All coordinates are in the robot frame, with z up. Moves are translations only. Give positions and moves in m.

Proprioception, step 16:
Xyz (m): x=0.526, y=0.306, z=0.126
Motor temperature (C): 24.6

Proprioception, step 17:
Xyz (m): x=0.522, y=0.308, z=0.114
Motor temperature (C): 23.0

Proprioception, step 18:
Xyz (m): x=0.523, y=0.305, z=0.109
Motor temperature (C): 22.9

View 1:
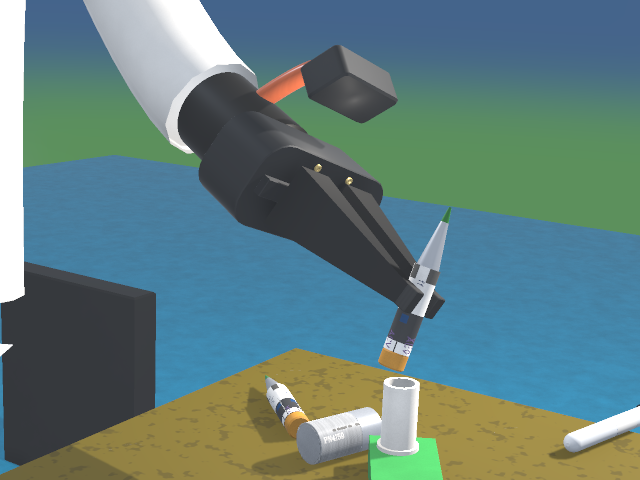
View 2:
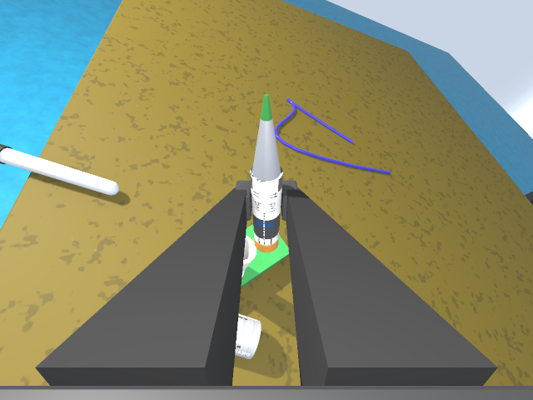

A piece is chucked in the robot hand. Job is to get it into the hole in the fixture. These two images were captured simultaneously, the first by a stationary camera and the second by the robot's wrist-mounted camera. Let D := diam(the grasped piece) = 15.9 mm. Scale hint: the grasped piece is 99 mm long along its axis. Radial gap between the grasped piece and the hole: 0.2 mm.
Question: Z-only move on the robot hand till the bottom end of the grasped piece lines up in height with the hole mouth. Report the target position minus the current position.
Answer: x=0.000, y=0.000, z=-0.013
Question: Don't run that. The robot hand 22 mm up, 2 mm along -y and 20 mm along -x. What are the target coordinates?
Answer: x=0.503, y=0.303, z=0.131
